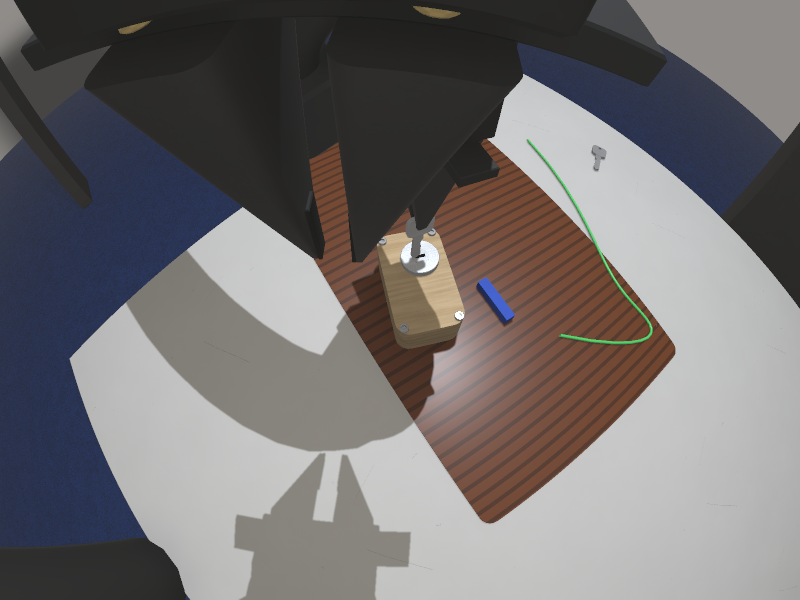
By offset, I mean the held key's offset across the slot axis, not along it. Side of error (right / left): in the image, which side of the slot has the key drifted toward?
Left
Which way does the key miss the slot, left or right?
left
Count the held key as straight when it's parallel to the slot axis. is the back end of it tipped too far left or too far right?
right
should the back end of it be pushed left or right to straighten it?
left
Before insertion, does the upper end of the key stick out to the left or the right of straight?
right
